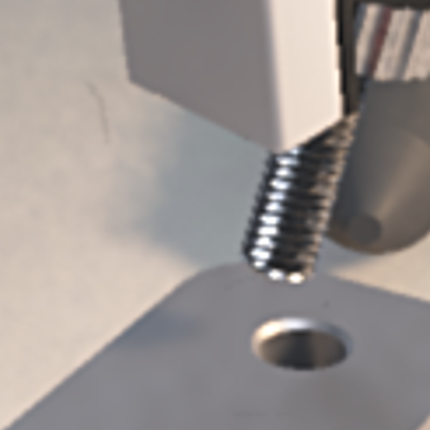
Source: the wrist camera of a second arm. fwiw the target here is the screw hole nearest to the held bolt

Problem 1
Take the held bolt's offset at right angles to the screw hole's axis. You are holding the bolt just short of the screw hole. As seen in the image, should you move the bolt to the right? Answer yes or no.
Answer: Yes

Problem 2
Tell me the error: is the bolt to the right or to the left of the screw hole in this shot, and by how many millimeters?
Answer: To the left, 2.9 millimeters

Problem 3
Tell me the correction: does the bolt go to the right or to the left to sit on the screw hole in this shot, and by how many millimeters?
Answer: To the right, 2.9 millimeters

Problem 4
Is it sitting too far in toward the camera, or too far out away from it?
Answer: Too far out away from it

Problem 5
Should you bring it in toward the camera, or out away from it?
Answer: In toward the camera

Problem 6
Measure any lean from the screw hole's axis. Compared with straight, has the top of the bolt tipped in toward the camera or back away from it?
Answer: It has tipped 6 degrees back away from the camera.

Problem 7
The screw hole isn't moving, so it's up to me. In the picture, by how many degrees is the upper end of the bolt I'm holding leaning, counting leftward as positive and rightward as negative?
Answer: -14°
